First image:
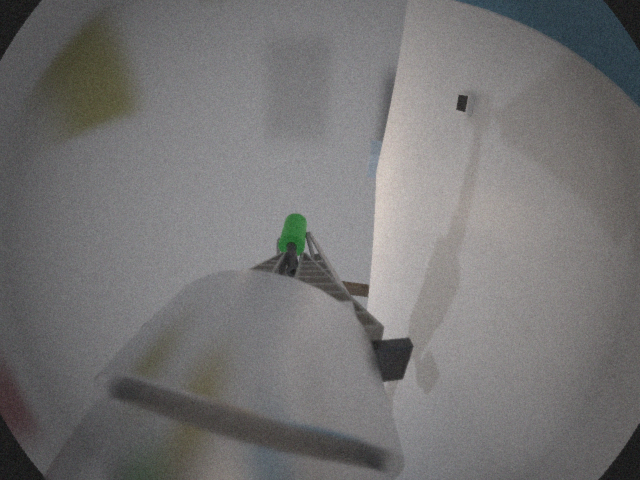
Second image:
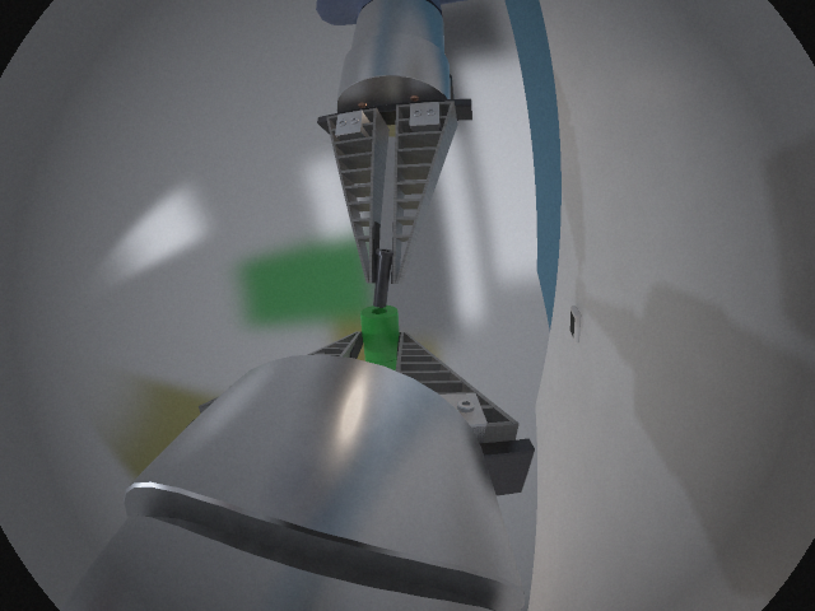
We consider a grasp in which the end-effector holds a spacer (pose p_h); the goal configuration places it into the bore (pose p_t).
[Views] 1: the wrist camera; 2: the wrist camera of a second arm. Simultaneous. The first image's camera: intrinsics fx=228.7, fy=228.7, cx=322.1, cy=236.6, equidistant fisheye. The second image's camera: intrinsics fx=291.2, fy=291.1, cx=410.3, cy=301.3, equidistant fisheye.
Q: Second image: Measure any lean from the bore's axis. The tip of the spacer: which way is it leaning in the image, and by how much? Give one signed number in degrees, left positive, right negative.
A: 9°
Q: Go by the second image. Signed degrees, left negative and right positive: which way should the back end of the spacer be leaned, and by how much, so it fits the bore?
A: -9°
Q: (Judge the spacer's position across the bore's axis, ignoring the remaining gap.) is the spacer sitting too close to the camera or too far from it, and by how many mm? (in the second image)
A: too far from the camera, 1.5 mm
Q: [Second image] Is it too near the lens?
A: No
